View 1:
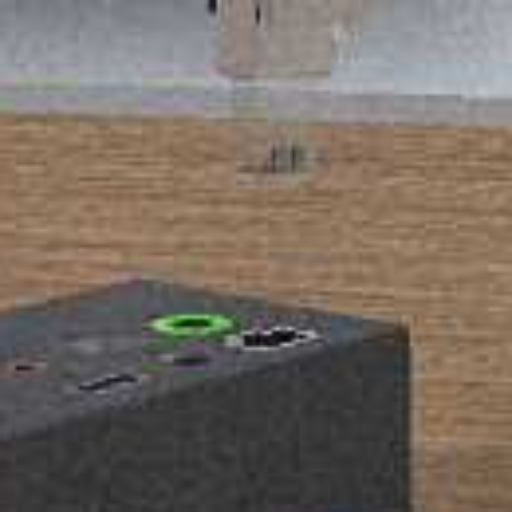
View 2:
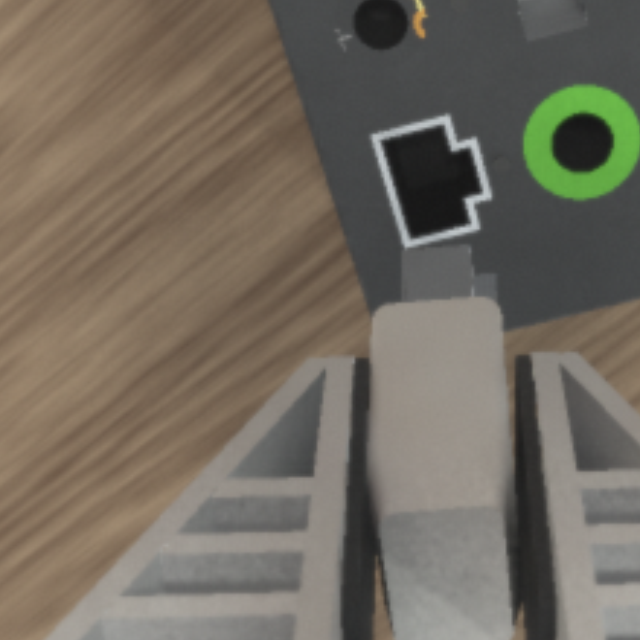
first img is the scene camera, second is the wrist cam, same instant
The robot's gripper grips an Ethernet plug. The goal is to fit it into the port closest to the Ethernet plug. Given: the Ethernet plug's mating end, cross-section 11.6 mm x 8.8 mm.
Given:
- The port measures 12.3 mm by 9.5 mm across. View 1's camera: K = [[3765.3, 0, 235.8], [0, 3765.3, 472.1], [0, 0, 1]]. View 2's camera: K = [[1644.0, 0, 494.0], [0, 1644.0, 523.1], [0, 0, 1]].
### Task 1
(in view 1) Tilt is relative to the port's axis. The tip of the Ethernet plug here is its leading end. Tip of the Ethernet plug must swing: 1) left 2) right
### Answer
2
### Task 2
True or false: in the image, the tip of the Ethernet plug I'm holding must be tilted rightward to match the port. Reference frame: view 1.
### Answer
True
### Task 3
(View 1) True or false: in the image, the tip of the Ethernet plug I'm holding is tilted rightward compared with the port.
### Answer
False
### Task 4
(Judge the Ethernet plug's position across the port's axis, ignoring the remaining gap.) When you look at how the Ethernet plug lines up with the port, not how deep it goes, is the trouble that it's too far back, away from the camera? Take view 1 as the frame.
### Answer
Yes
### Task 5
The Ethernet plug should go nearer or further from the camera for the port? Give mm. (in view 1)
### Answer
Nearer, 1 mm.
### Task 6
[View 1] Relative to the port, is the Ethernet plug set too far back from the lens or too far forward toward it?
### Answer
Too far back from the lens, 1 mm.
